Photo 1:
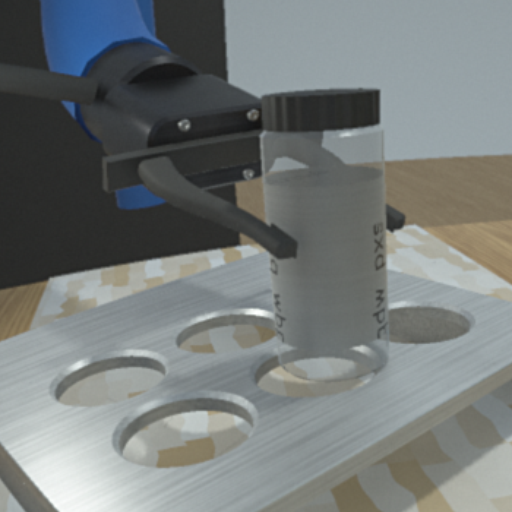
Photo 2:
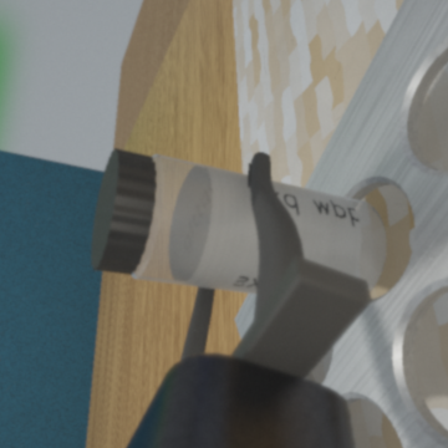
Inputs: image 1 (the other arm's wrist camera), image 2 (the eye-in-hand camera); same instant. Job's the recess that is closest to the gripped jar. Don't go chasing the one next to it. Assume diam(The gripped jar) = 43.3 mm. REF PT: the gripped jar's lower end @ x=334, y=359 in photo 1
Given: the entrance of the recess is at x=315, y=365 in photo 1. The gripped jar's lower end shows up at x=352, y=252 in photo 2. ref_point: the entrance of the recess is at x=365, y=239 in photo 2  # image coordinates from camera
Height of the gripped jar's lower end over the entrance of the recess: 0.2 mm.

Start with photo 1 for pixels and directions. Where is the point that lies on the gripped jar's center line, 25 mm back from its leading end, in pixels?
x=330, y=299
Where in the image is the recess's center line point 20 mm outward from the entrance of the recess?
x=311, y=317
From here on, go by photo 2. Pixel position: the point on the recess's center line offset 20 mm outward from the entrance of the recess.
x=323, y=231
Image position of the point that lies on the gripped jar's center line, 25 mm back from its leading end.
x=300, y=243
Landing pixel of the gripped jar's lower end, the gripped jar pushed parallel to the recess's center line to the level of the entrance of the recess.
x=352, y=252
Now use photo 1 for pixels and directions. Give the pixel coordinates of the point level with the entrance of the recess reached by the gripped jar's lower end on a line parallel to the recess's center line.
x=334, y=359
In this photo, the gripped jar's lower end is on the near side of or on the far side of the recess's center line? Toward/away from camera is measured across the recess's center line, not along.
Far side
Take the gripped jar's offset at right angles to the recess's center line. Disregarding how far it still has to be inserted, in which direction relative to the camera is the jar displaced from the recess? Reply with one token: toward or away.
away
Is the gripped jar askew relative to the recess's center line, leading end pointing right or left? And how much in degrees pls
0 degrees
